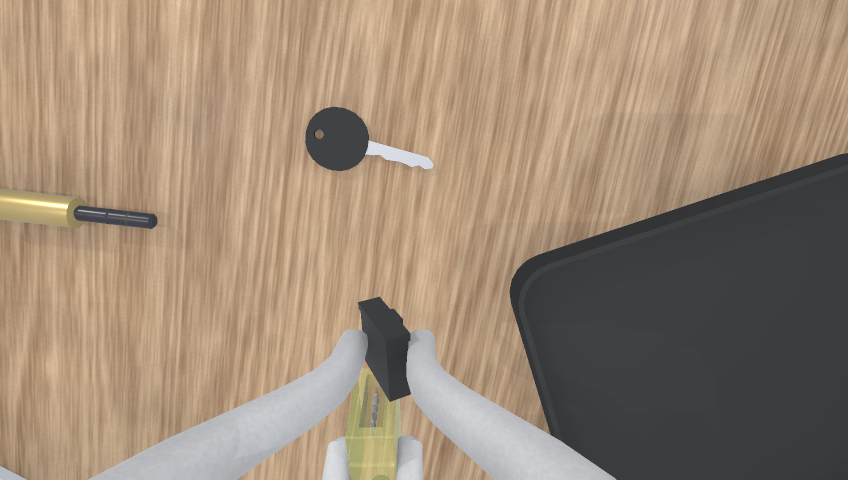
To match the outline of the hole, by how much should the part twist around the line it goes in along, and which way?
Clockwise, 26°.
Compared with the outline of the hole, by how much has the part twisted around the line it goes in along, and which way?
Anticlockwise, 26°.
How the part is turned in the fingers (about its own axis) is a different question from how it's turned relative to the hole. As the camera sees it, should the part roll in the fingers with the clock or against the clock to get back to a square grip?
with the clock
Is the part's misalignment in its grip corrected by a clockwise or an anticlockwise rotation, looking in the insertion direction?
Clockwise
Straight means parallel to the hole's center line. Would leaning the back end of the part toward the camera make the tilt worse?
No
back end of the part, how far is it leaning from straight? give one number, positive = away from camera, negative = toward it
+4°
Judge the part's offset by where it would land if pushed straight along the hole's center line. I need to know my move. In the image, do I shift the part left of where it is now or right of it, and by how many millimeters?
Left of it, 3.6 mm
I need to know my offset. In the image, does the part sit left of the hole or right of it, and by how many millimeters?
Right of it, 3.6 mm
